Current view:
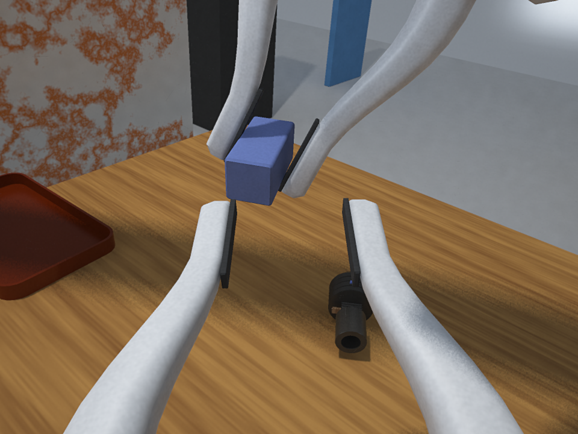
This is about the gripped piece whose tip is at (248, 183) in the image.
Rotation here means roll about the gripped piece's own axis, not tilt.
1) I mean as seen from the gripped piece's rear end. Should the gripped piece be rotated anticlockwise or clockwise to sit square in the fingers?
Anticlockwise
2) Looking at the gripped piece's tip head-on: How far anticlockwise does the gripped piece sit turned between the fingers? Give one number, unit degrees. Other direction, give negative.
23
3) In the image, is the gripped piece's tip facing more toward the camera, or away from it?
Toward
